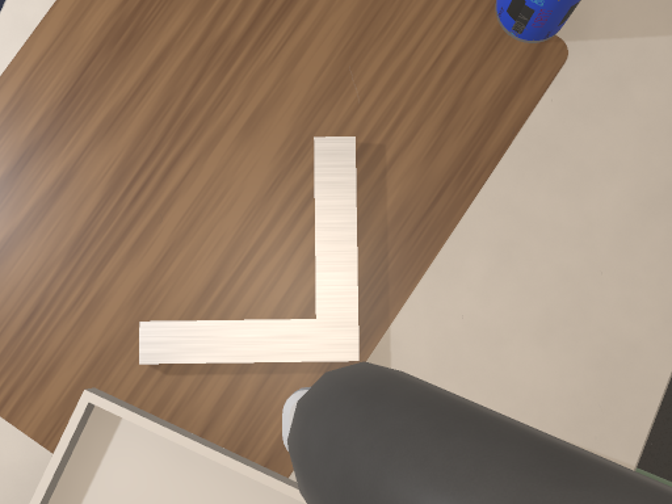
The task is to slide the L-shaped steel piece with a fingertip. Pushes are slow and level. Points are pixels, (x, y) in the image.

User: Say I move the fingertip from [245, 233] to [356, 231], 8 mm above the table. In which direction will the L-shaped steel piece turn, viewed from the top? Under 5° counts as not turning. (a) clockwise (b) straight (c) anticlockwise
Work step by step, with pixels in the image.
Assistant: In the image, it goes mostly right.
The center of mass is at [289, 289].
The push's line passes above the center of mass.
Pushing right, above the center of mass, turns it clockwise.
Answer: a
